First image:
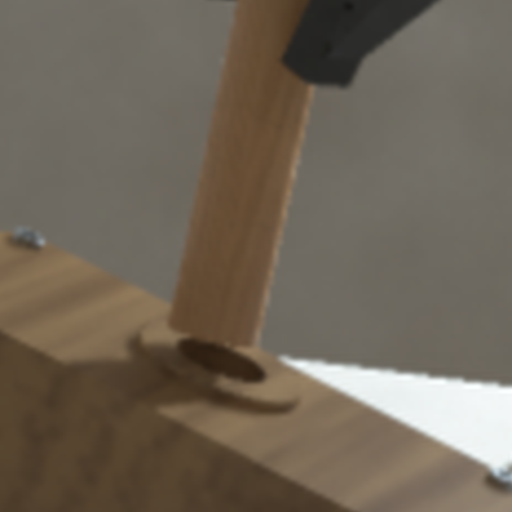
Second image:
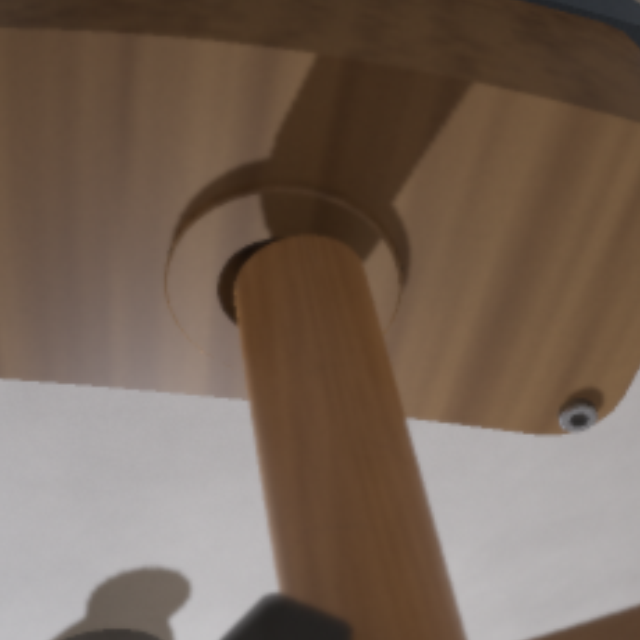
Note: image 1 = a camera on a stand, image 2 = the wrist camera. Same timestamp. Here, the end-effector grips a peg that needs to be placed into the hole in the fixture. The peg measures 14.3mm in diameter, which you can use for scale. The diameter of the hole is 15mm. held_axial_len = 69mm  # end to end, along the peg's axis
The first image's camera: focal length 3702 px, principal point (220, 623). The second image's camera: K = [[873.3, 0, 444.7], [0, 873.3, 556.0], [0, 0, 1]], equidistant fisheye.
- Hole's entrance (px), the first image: (221, 360)
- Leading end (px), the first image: (212, 334)
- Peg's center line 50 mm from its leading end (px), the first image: (282, 13)
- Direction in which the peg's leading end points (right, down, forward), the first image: [-0.21, 0.95, 0.24]
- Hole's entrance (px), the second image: (282, 291)
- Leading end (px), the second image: (300, 286)
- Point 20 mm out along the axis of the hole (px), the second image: (271, 414)
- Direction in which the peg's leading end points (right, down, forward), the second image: [-0.24, -0.86, 0.46]
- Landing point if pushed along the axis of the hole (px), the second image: (302, 263)
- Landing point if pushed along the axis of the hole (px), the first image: (202, 360)
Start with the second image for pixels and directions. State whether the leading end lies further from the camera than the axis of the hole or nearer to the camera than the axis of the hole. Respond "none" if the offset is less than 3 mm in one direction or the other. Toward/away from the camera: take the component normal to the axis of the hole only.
Nearer
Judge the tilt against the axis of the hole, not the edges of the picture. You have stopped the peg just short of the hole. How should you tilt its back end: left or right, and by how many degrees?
Left, 10.6°
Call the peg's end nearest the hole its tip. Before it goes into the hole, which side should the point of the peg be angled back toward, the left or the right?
It should be angled back toward the right.
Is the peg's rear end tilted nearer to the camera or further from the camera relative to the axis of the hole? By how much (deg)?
Further, 5.5°
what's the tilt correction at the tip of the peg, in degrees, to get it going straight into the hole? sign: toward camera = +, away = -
-5.5°
